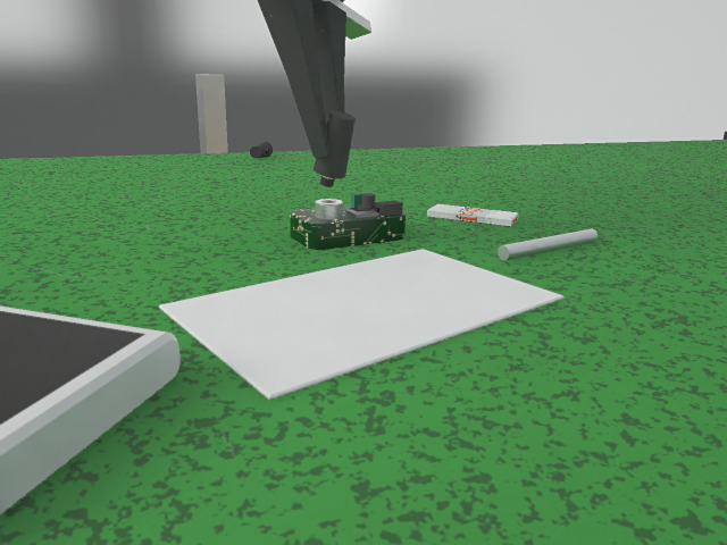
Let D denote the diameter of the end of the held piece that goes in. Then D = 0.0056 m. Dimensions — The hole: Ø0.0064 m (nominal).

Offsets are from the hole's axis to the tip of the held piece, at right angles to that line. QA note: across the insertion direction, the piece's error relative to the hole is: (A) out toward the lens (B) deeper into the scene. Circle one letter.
A

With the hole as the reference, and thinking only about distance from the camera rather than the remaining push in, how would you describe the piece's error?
Closer to the camera than the target
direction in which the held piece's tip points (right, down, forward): [-0.25, 0.85, 0.46]
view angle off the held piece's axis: 69.5°
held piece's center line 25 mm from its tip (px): (340, 124)

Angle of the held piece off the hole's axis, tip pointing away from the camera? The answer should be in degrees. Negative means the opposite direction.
10.9
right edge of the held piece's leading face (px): (333, 185)

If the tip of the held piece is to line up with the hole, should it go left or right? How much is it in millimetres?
right, 1.0 mm

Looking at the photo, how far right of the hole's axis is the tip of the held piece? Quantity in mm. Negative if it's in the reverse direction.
-1.0

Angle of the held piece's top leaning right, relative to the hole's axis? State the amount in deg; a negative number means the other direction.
12.6
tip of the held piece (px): (326, 184)
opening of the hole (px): (329, 201)
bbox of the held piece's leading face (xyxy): [319, 181, 333, 187]
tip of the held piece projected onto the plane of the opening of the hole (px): (326, 205)
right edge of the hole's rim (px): (336, 201)
